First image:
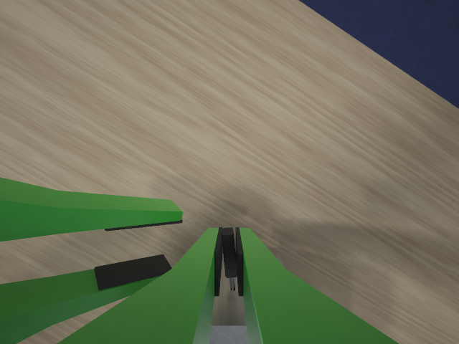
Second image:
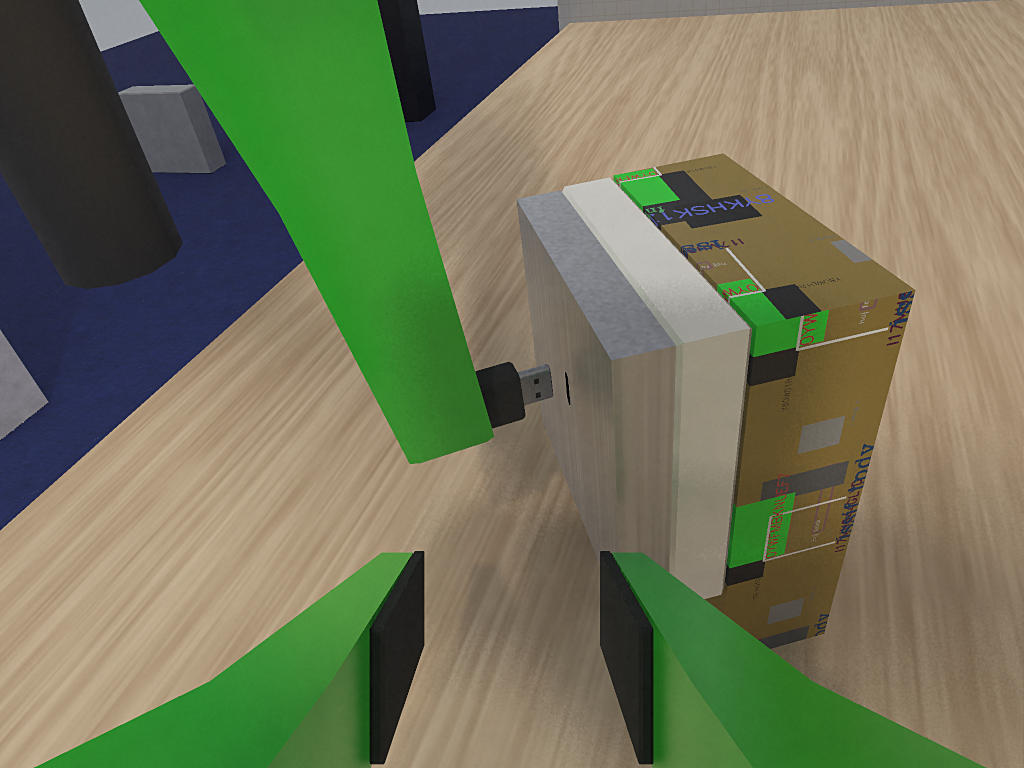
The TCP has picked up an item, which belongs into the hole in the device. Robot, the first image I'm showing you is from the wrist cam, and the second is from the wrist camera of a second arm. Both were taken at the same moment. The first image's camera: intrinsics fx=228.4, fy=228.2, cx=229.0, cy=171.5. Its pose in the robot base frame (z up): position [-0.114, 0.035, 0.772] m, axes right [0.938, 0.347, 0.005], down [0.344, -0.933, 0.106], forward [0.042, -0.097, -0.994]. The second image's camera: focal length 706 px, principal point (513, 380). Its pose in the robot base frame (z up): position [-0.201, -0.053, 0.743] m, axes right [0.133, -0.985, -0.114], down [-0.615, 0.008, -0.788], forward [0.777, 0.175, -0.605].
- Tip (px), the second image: (550, 380)
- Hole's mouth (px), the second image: (567, 388)
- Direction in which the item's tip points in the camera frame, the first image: [0.09, 0.99, 0.09]

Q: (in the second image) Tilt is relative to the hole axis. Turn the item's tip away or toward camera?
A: toward

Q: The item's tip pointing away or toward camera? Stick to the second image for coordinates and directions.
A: away
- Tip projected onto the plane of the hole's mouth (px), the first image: (232, 290)

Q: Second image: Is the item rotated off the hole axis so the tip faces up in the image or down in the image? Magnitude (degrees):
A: Up, 3.6°

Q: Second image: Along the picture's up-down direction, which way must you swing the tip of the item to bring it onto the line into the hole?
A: Downward

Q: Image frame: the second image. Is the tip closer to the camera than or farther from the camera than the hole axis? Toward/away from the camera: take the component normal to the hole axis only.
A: Closer

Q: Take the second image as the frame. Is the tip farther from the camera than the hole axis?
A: No
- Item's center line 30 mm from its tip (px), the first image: (227, 231)
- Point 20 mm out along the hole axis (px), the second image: (475, 410)
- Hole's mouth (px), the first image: (232, 286)
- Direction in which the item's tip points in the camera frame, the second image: [0.95, -0.28, 0.17]
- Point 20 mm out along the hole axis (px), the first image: (232, 252)
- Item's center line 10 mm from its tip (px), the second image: (504, 394)
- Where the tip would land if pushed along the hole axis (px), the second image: (567, 376)

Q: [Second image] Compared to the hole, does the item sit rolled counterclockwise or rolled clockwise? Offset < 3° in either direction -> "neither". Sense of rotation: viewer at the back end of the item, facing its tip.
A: neither

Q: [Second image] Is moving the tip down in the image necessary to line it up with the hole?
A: Yes

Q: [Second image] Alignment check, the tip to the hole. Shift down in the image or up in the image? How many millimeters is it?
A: Down, 3 mm
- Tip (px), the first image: (232, 284)
